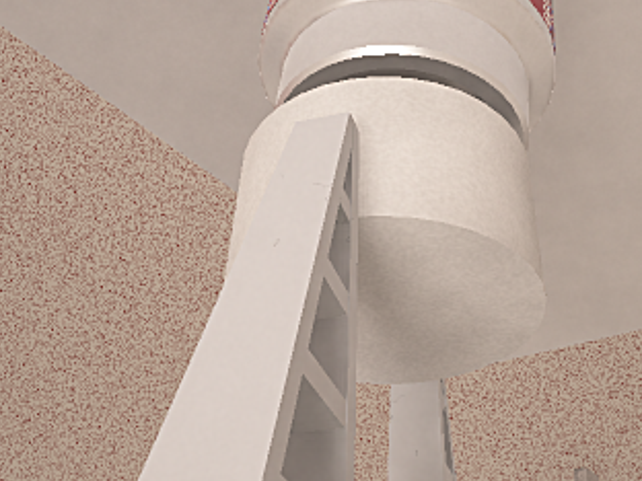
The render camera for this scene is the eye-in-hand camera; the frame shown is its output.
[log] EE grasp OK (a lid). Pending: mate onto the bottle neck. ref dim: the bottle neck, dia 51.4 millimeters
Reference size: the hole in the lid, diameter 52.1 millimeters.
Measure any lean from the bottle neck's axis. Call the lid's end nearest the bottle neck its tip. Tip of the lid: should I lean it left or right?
Right.
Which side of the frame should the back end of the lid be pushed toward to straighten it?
Left
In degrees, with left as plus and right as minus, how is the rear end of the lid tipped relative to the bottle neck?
-4°
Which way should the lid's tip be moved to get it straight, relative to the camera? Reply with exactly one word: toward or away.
toward
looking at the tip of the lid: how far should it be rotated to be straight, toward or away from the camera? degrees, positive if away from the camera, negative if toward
-3°
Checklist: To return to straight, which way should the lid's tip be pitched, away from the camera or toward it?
The tip should be pitched 3° toward the camera.
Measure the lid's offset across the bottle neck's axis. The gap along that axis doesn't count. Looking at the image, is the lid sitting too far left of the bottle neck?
Yes
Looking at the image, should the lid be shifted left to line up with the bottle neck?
No
